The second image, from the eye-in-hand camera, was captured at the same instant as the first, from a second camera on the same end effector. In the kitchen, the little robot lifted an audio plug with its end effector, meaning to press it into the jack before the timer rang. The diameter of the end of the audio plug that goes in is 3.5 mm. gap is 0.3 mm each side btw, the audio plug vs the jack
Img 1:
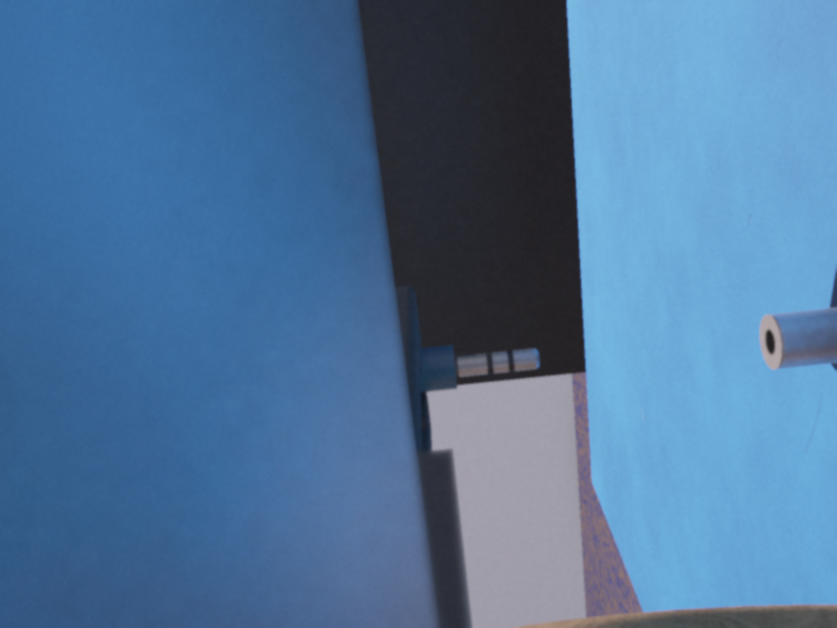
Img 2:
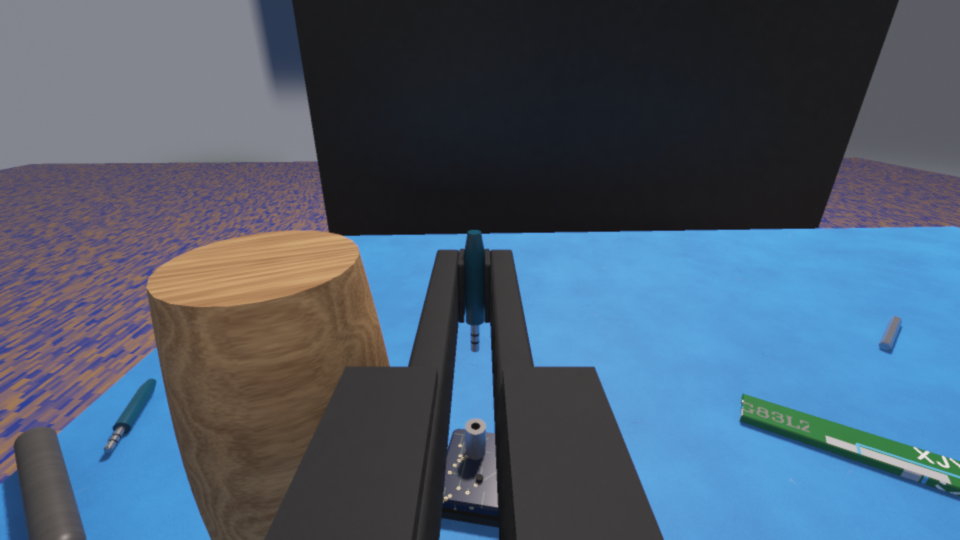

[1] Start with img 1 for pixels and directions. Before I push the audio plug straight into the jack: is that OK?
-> Not yet. Move the audio plug 1.2 mm down in the image and 2.9 mm toward the camera. Then guide it straight in.
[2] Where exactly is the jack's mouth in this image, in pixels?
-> (770, 341)
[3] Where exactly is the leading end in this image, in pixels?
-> (538, 358)
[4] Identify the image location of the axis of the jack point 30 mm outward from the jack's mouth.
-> (584, 361)
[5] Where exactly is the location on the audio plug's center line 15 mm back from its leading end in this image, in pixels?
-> (449, 367)
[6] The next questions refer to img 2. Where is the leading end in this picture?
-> (475, 350)
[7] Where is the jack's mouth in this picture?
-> (475, 426)
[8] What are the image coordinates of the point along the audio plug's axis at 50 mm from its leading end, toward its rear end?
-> (474, 232)
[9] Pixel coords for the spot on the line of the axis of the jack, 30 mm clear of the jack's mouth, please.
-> (475, 369)
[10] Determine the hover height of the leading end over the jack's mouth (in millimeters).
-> 37.1 mm
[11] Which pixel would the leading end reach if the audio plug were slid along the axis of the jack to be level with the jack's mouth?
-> (475, 420)
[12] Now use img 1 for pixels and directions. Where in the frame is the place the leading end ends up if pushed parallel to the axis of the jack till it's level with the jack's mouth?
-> (762, 335)
